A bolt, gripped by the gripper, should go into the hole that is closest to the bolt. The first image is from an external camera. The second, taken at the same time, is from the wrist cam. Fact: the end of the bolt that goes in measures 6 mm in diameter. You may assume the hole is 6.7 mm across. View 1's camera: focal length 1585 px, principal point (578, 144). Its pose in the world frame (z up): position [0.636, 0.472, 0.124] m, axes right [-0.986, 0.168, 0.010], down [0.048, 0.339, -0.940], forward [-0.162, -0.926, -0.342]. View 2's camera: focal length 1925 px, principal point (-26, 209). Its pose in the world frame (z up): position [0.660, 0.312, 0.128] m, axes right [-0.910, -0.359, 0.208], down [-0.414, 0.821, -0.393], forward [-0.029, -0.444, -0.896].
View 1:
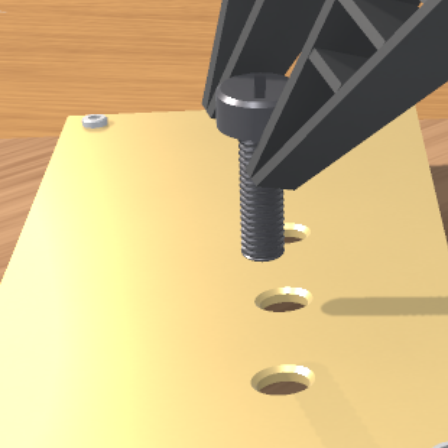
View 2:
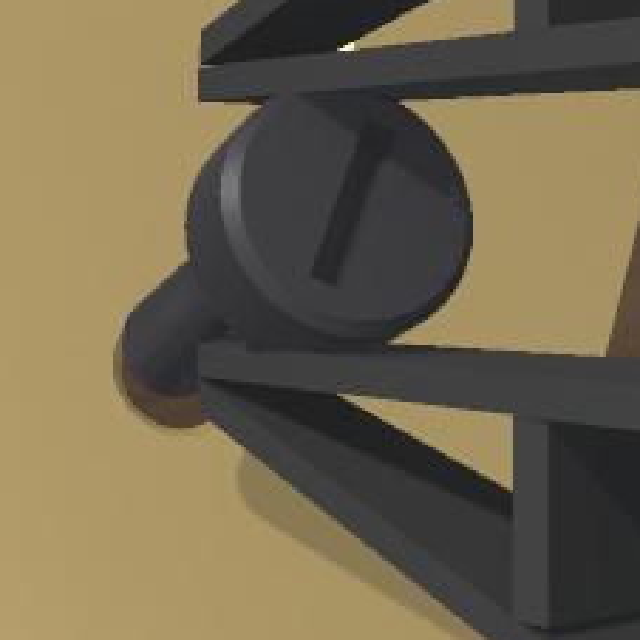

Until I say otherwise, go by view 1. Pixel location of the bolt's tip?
(263, 252)

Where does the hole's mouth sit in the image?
(283, 299)

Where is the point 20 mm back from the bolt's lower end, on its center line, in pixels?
(260, 118)

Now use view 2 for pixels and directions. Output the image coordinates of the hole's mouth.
(179, 370)

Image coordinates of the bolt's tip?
(172, 346)

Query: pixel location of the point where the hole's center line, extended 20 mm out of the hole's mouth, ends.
(302, 240)

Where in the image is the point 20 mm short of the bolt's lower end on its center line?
(313, 235)

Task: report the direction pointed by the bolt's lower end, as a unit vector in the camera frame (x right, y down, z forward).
[-0.22, 0.31, 0.93]

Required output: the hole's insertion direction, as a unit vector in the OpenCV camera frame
[-0.21, 0.39, 0.90]

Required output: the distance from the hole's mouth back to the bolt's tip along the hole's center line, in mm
8.6 mm

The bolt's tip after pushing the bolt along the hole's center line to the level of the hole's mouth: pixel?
(127, 395)

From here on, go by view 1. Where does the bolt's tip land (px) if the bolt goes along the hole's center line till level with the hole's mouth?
(266, 309)

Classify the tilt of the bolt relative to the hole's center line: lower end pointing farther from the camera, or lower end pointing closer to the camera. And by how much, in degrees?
Farther, 5 degrees

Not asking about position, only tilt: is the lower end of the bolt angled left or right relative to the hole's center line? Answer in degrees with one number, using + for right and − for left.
-2

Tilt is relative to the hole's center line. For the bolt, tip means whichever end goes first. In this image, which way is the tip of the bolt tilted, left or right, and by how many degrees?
Left, 2 degrees

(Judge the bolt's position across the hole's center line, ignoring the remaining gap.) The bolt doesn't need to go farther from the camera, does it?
Yes, it does.

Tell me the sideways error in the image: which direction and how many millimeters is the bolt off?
Left, 2.4 mm

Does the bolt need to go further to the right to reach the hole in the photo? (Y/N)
Y

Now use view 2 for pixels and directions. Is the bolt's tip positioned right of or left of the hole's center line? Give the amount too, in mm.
Left, 3.2 mm

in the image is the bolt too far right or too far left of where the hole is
too far left
